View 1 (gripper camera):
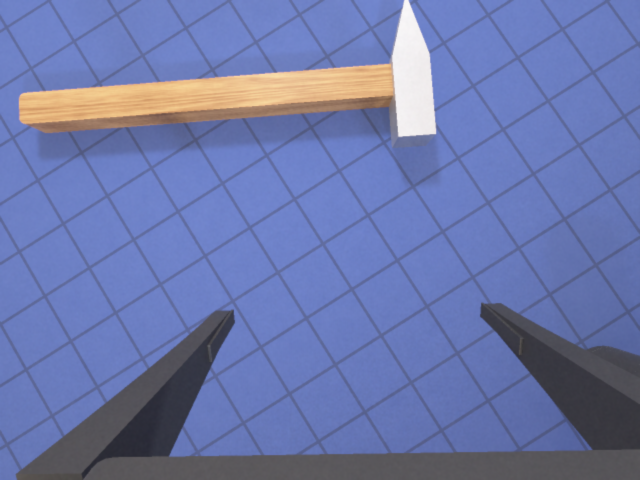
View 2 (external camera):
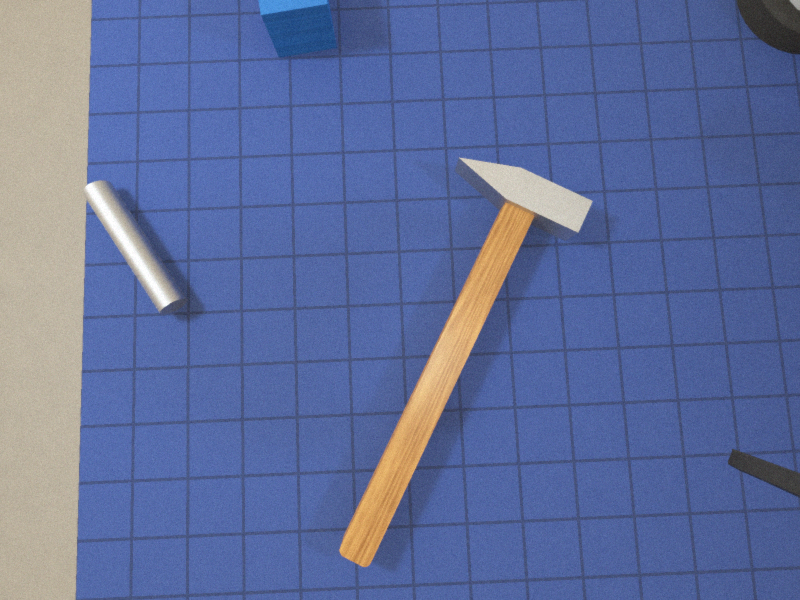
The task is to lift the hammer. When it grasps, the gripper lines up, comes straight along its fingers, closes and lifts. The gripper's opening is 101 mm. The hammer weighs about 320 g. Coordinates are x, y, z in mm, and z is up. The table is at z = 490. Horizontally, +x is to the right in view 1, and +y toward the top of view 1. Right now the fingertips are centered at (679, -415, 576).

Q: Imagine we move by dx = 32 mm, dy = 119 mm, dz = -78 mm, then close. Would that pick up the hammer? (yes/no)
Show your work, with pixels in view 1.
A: Open fingertips: (318, 112) and (474, 106)
Their height above the table: 7 mm
Way in: clear.
The fingers overlap it by 16 mm from their tips.
Width at the pads: 22 mm
Once gripped, the pads press on it head-on.
Weight: about 320 g
Center of mass: (377, 89)
The pads can hold that.
Answer: yes

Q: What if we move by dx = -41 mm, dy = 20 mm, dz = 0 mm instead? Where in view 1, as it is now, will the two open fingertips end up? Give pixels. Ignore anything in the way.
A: (137, 266) and (377, 259)

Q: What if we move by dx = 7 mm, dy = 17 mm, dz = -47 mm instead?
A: (270, 271) and (454, 265)

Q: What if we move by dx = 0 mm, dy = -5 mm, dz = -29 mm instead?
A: (250, 315) and (455, 310)

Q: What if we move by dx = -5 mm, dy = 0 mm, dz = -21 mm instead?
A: (236, 308) and (450, 302)
